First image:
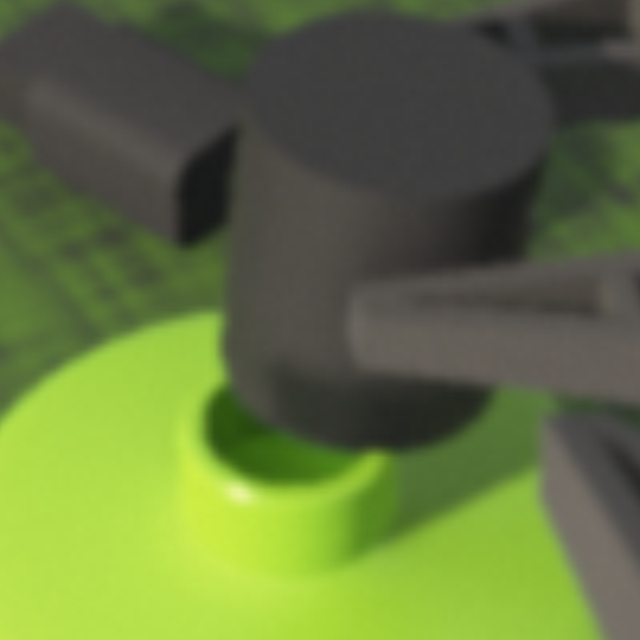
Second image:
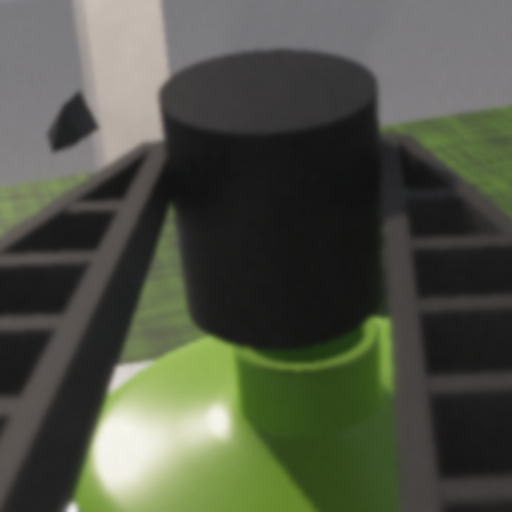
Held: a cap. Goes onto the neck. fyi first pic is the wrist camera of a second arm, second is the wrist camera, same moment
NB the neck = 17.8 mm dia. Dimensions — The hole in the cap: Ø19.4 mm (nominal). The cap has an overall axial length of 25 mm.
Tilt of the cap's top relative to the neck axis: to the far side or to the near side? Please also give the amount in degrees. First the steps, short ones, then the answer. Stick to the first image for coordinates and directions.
If it were straight, the cap would be seen about 46° from end-on
It's seen about 48° from end-on
Its top leans 48 - 46 = 2° to the far side, so its bottom points to the near side
Final answer: Far side, 2°

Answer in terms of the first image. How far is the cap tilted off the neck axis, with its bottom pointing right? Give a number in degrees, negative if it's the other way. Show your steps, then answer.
Bottom at [359, 357]
20 mm back along its center line: [390, 158]
If it were straight, that would be at [366, 159]
The difference has a component of 24.6 px right
At about 13.72 px/mm, that's 24.6 / 13.72 = 1.8 mm
Its top leans asin(1.8 / 20) = 5° that way, so its bottom points left
Final answer: -5
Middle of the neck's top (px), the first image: [289, 422]
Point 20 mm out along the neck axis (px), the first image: [291, 235]
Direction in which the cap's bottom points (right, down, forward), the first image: [-0.09, 0.65, 0.75]
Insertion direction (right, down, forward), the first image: [0.00, 0.65, 0.76]
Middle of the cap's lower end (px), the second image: [286, 295]
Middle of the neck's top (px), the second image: [306, 332]
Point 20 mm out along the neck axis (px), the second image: [296, 179]
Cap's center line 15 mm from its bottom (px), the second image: [276, 177]
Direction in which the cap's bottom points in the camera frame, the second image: [0.00, 0.87, 0.49]
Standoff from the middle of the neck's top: 8.0 mm
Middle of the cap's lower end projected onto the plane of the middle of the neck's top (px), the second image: [291, 355]
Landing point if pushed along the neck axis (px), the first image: [357, 428]
